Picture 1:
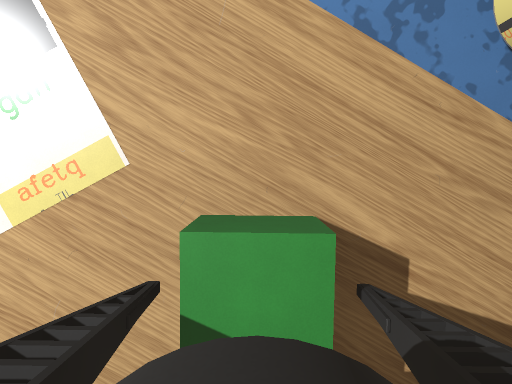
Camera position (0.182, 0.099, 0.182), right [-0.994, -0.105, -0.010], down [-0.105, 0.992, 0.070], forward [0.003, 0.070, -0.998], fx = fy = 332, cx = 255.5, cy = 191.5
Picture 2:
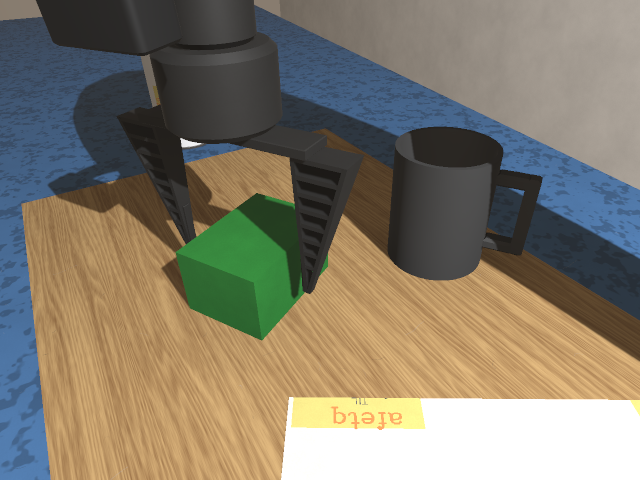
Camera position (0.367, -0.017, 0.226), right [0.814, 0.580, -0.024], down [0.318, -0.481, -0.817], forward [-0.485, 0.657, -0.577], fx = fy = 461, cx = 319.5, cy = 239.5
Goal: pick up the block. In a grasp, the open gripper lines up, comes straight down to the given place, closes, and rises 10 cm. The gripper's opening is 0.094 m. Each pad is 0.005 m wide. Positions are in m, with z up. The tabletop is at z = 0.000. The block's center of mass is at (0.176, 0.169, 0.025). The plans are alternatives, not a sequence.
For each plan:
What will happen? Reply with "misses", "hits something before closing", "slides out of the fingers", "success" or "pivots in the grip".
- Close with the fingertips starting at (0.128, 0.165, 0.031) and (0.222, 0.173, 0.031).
success
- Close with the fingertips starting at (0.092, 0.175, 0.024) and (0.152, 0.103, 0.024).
misses
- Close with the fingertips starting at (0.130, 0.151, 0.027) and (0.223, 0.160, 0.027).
success
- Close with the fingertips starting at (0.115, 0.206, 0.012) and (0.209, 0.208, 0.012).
success
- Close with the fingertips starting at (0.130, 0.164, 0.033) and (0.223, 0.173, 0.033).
success
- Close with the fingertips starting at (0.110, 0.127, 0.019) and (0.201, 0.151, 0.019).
hits something before closing
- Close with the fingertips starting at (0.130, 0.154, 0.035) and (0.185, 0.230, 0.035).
slides out of the fingers
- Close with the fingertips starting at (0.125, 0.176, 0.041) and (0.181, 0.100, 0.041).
slides out of the fingers
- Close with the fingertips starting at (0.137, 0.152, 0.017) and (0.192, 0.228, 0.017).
slides out of the fingers
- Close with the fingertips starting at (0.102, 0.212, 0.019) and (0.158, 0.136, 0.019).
hits something before closing
